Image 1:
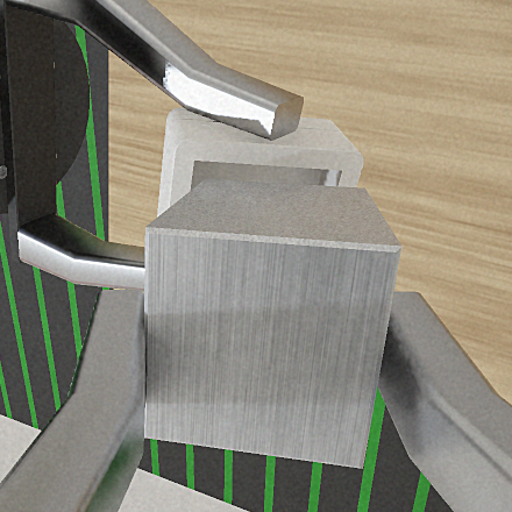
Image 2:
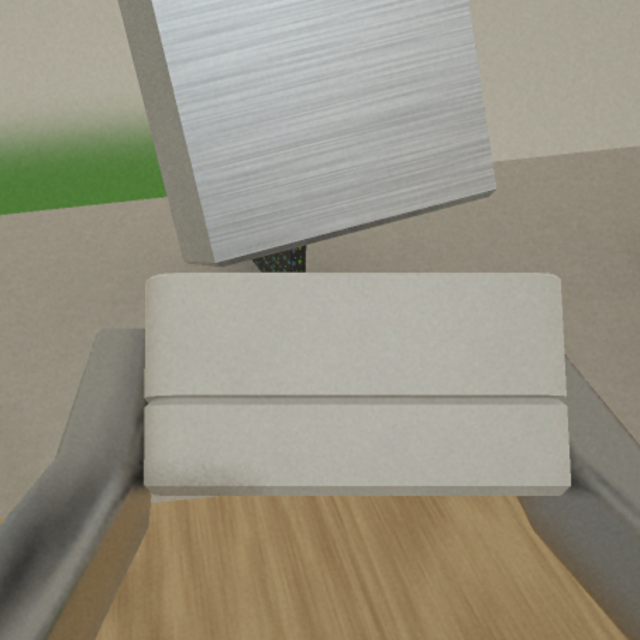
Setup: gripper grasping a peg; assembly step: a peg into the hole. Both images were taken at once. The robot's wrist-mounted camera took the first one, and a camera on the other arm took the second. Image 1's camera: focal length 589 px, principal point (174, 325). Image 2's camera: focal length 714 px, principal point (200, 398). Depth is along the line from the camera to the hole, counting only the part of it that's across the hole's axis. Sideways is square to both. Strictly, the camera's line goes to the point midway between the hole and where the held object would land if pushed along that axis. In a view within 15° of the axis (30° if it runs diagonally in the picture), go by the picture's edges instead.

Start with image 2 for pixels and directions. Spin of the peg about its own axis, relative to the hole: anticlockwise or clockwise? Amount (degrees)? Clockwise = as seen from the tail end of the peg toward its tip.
Anticlockwise, 5 deg
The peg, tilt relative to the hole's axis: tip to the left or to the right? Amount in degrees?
Right, 11 deg
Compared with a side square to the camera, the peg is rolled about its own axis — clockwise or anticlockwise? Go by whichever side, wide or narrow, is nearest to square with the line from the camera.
Anticlockwise
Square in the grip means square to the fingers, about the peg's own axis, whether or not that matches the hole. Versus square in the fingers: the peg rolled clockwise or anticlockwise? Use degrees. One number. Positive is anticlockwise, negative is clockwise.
-1
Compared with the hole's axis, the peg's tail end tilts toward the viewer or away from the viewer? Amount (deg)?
Toward, 21 deg
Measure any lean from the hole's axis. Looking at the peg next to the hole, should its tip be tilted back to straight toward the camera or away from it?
Its tip should be tilted back toward the camera.
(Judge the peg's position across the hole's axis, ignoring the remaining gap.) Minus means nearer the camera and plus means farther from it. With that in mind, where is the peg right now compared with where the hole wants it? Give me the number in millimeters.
+2.7 mm
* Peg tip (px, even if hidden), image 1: (276, 259)
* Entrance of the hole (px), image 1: (255, 233)
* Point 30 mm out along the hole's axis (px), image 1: (280, 295)
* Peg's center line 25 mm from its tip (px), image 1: (270, 287)
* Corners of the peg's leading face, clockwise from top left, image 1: (208, 181), (360, 190), (340, 332), (202, 318)
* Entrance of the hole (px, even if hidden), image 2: (321, 317)
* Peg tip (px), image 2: (316, 235)
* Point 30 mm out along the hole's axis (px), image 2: (318, 124)
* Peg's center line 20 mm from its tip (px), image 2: (288, 101)
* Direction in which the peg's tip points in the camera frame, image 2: [0.24, 0.94, 0.22]
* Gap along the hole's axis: 13.5 mm
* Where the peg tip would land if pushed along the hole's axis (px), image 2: (318, 321)
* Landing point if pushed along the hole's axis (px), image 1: (265, 233)
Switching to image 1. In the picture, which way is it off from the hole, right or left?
right
